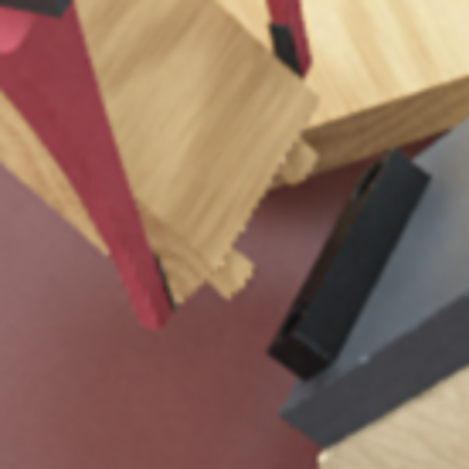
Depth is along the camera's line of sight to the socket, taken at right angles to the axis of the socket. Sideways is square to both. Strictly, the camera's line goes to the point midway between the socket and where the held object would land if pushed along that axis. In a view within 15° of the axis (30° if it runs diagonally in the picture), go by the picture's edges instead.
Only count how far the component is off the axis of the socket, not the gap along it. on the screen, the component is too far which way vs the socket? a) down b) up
a
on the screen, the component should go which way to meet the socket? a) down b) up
b
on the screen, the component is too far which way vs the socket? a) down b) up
a
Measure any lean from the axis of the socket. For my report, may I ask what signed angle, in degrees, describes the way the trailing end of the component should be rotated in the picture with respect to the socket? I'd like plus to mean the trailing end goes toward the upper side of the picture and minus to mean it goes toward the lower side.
-5°
